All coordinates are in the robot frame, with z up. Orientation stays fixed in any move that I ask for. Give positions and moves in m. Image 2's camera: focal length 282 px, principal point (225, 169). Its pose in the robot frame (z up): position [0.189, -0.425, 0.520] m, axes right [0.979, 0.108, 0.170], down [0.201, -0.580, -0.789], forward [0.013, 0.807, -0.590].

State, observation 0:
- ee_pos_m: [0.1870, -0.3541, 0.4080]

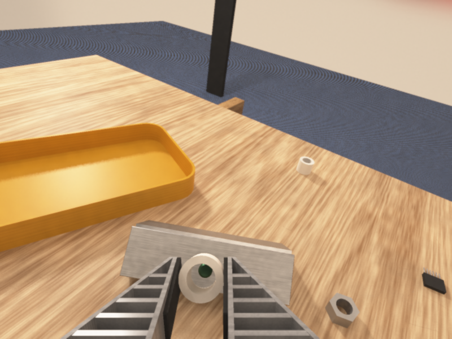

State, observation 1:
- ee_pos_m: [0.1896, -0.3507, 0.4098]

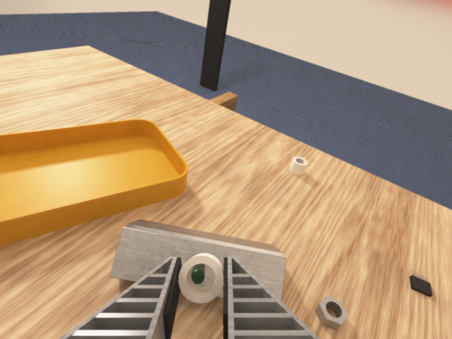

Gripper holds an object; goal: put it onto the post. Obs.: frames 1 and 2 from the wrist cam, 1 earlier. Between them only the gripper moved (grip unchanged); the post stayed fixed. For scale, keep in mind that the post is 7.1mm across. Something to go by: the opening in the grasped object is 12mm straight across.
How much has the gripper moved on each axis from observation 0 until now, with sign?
[0.0026, 0.0034, 0.0018]
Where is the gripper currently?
[0.1896, -0.3507, 0.4098]
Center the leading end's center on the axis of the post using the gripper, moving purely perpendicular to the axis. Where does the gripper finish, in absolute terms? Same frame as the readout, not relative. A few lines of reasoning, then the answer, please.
Now at [0.1896, -0.3507, 0.4098]
Move by [-0.0027, -0.0024, -0.0020]
x: 0.1896 - 0.0027 = 0.1869
y: -0.3507 - 0.0024 = -0.3531
z: 0.4098 - 0.0020 = 0.4078
Answer: [0.1869, -0.3531, 0.4078]
